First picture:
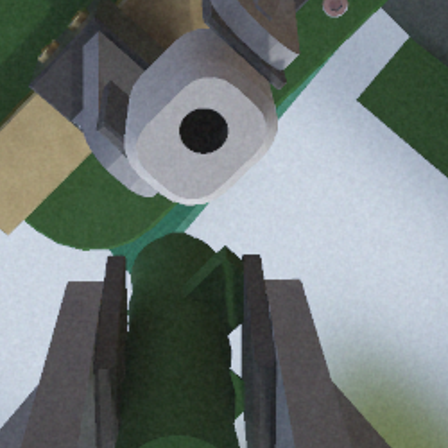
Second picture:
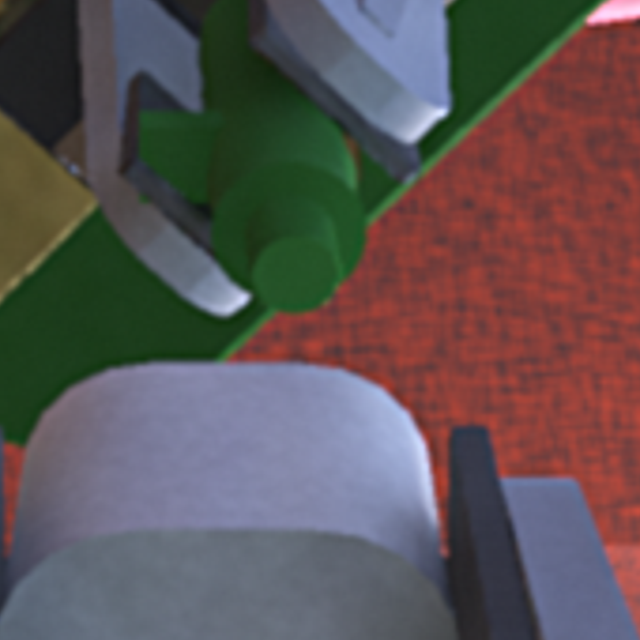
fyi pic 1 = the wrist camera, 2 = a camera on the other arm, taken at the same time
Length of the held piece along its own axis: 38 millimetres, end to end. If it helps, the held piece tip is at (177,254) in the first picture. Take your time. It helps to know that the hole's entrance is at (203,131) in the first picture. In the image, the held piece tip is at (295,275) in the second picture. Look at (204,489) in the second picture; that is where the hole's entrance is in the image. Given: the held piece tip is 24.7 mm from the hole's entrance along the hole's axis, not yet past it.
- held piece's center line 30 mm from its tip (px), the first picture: (177,420)
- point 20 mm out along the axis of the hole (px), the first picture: (207,200)
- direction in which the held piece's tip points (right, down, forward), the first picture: [0.00, -0.22, 0.97]
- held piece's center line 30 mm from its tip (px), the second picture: (266,80)
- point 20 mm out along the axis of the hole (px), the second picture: (207,306)
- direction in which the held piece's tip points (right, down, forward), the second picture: [0.04, 0.33, -0.94]
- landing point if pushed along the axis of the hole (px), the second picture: (310,495)
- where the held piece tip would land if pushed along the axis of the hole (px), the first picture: (177,159)
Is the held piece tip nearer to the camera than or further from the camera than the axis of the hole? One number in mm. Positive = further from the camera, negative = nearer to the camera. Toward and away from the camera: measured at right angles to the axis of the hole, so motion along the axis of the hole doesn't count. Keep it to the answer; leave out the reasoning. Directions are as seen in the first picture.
3.8
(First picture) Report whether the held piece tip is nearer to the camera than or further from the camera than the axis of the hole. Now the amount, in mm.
further, 3.8 mm
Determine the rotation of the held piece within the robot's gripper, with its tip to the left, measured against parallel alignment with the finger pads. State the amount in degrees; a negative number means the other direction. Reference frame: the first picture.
0
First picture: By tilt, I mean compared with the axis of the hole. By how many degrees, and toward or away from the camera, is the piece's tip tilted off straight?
3 degrees, away from the camera.
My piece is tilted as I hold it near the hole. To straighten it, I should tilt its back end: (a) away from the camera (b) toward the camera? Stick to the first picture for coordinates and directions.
a
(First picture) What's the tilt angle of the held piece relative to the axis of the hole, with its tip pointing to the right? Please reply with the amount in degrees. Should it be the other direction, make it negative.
0
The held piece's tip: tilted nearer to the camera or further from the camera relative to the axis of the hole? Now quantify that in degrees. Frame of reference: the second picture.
further, 2°
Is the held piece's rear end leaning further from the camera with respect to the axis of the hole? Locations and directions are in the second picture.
no
